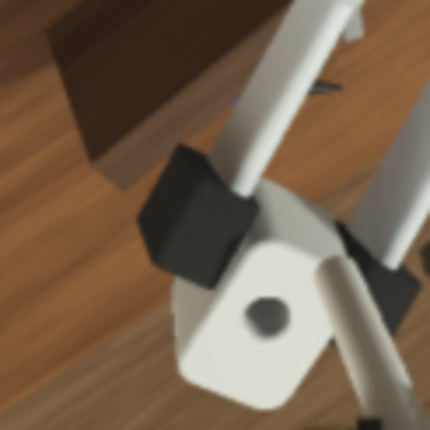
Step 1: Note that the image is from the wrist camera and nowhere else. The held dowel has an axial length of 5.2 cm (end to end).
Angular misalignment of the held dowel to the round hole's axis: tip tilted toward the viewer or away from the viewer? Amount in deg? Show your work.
Tip at (334, 273)
30 mm back along its center line: (398, 421)
If it were straight, that would be at (384, 415)
The difference has a component of 10.0 px away from the viewer
At about 7.77 px/mm, that's 10.0 / 7.77 = 1.3 mm
Its back end leans asin(1.3 / 30) = 2° that way, so its tip points toward the viewer
So: Toward, 2°

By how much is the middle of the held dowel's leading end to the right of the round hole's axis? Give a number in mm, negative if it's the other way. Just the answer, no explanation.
10.4

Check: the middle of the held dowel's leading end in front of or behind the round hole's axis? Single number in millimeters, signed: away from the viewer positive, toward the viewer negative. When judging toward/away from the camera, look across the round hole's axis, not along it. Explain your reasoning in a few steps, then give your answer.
Tip at (334, 273), round hole at (267, 318)
Gap along the axis ≈ 21.3 mm
Pushed straight in, it lands at (309, 201)
Its miss has a component of 101.0 px toward the viewer
Scale that way ≈ 5.96 px/mm
Offset = 101.0 / 5.96 = 16.9 mm
So: -16.9

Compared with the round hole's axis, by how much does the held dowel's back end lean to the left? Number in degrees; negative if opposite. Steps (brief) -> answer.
Tip at (334, 273)
30 mm back along its center line: (398, 421)
If it were straight, that would be at (384, 415)
The difference has a component of 11.9 px to the right
At about 9.79 px/mm, that's 11.9 / 9.79 = 1.2 mm
Its back end leans asin(1.2 / 30) = 2° that way, so its tip points to the left
So: -2
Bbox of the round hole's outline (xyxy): [243, 298, 290, 339]
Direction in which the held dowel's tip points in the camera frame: [-0.29, -0.44, 0.85]
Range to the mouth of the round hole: 16.5 cm
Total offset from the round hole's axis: 19.9 mm
